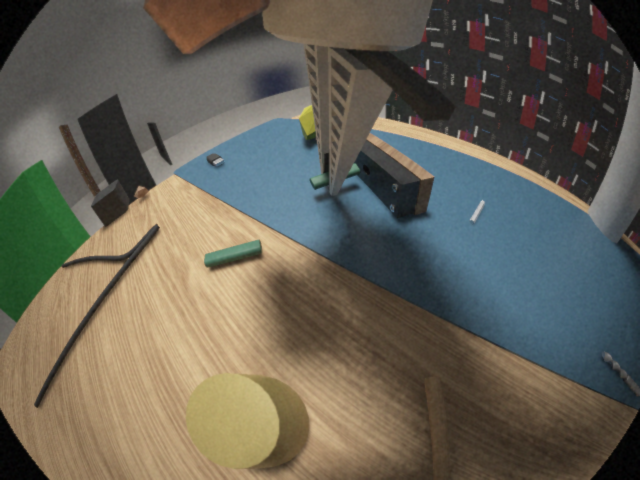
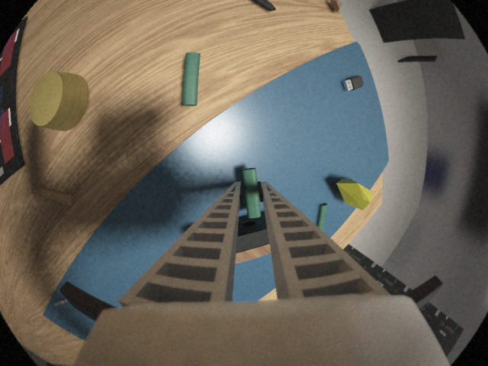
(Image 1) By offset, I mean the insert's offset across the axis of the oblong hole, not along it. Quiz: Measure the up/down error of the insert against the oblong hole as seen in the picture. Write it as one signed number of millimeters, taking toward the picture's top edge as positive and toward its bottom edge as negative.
+2.6 mm
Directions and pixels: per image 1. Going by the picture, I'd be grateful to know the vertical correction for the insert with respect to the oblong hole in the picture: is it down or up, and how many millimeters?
Down, 2.6 mm
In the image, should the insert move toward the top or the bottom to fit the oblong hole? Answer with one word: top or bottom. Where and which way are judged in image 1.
bottom
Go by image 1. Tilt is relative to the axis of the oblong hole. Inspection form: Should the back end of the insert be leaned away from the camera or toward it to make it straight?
The back end should be leaned 3° away from the camera.
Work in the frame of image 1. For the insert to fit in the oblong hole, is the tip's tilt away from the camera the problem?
Yes
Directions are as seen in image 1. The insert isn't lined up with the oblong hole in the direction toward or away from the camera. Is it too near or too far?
Too far
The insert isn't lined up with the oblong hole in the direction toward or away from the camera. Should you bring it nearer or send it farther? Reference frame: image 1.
Nearer
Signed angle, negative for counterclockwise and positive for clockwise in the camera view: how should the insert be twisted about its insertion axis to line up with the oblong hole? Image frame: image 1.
-23°
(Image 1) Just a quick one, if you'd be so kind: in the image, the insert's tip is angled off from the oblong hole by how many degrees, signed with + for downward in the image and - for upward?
-5°
